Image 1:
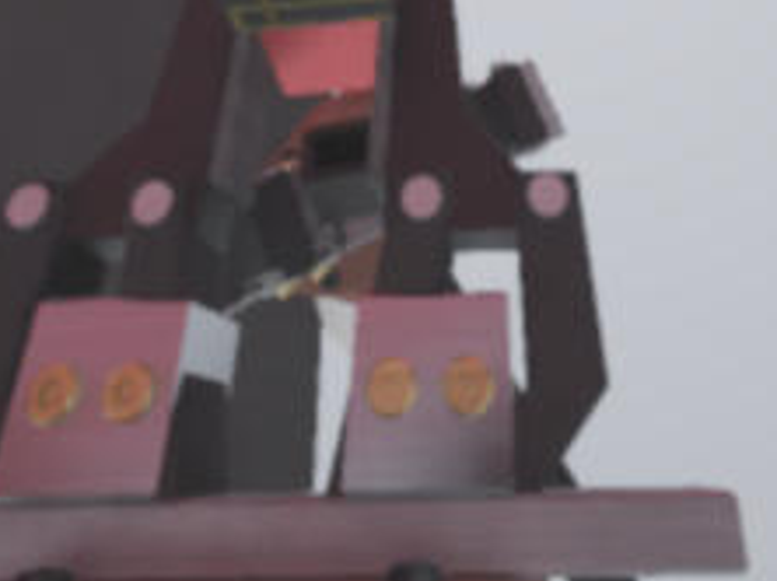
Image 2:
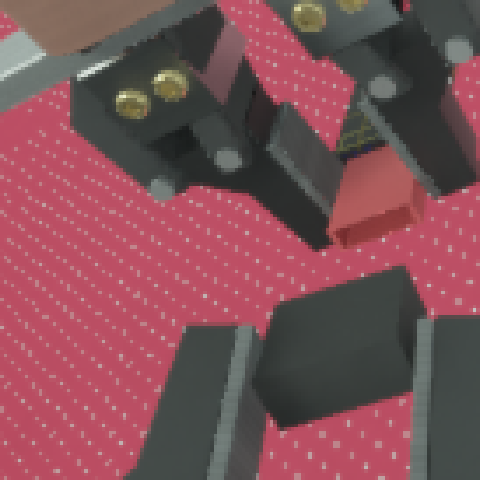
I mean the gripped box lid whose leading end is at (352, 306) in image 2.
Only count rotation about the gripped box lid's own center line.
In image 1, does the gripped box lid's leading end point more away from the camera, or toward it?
toward
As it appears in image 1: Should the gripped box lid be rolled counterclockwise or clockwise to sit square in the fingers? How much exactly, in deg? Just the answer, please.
17° counterclockwise
